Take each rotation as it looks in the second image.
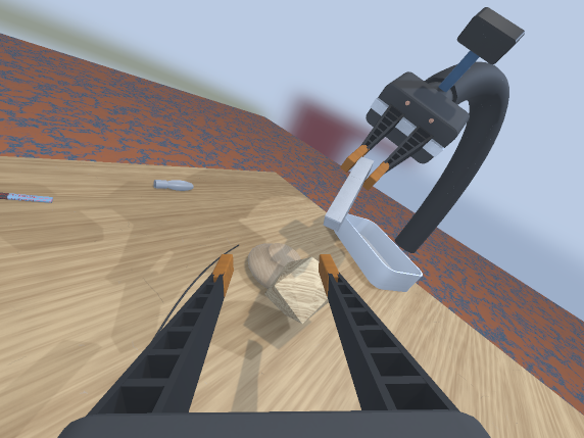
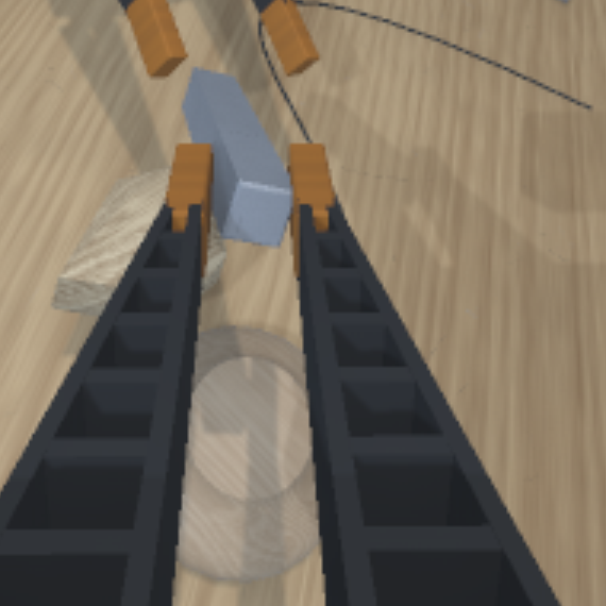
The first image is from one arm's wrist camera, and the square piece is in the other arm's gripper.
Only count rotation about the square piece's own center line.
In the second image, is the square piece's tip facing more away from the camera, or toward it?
away

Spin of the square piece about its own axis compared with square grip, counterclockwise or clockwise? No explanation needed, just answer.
clockwise

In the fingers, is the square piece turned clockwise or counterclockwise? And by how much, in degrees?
clockwise, 17 deg
